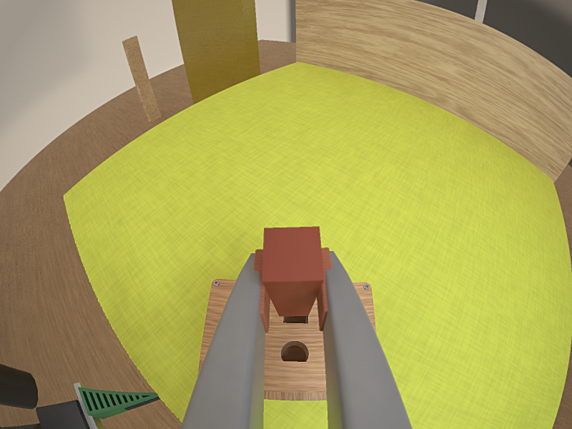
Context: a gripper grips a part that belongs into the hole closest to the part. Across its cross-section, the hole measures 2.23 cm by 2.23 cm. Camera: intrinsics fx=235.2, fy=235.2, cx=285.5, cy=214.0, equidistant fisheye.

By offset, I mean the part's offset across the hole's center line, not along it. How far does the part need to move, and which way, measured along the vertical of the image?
2.2 mm toward the top

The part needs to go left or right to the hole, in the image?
Right

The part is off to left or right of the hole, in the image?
Left

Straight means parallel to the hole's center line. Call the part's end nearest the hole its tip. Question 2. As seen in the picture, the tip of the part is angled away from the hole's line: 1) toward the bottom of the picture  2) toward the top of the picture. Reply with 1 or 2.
2
